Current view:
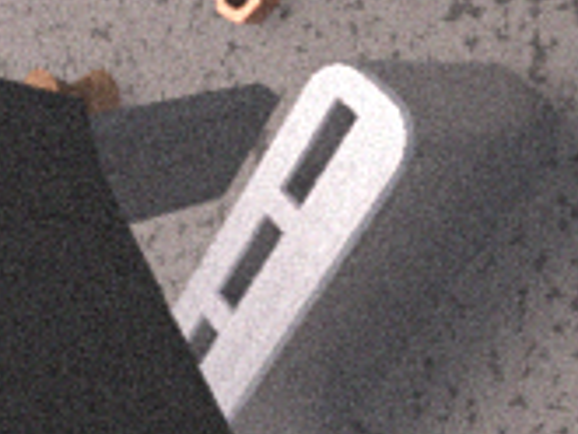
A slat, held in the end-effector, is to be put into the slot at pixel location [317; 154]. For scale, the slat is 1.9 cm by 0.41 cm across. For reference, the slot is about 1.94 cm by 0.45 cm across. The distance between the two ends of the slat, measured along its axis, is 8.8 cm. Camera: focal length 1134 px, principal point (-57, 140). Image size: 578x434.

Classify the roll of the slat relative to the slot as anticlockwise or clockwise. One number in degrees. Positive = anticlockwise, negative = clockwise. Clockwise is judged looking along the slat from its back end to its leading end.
0
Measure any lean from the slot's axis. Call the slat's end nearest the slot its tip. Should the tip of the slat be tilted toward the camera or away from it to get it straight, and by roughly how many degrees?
Toward the camera, 8°
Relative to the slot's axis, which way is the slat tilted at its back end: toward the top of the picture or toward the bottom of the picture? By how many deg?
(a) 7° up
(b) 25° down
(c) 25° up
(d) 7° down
d
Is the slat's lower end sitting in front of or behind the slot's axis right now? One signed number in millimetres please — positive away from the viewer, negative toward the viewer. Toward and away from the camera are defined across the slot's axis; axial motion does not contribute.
-9
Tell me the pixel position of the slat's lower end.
(242, 140)
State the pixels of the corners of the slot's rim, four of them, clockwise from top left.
(337, 99), (355, 116), (298, 206), (282, 189)
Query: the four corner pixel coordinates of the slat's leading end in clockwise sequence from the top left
(261, 81), (282, 98), (224, 197), (205, 180)
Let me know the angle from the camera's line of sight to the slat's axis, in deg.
37°
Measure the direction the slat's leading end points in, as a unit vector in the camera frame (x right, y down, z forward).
[0.77, -0.15, 0.62]
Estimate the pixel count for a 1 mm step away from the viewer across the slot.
4.7
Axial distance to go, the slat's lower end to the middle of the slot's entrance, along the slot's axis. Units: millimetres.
26 mm
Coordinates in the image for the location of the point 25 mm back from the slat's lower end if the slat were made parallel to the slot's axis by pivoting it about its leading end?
(111, 145)
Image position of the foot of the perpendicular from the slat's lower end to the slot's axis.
(200, 159)
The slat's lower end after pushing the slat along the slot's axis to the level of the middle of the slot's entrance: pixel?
(361, 136)
